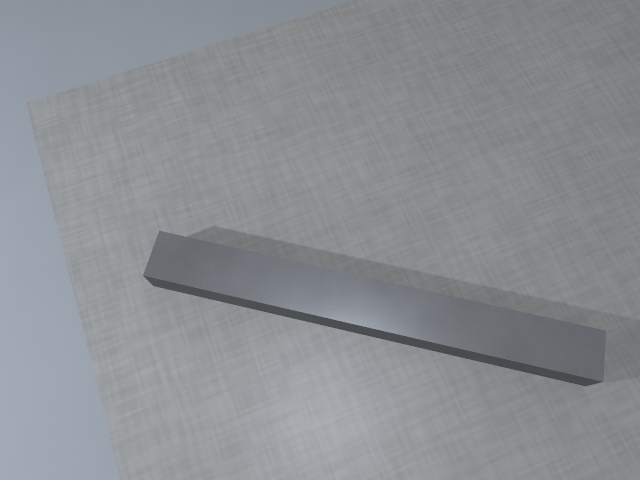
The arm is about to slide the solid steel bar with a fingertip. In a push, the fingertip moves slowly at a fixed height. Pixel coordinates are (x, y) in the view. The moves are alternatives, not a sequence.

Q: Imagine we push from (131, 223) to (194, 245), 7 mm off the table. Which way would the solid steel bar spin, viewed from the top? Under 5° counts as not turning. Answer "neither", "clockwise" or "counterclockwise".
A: neither

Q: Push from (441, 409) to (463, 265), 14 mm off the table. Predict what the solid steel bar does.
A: It slides, and turns counterclockwise by about 25° (seen from above).

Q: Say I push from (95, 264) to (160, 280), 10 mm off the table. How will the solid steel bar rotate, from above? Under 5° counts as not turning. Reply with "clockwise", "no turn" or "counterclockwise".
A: no turn

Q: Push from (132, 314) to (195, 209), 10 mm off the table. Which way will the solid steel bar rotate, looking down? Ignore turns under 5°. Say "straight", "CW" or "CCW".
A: CW

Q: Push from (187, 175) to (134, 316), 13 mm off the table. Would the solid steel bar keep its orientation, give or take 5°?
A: No.

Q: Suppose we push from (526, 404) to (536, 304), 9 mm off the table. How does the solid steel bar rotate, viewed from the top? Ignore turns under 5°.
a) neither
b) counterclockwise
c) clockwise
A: b

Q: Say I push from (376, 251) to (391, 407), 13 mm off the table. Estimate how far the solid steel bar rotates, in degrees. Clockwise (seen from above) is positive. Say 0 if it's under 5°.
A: 24

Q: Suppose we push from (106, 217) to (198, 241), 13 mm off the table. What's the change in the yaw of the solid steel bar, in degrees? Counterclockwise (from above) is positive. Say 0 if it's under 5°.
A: 0
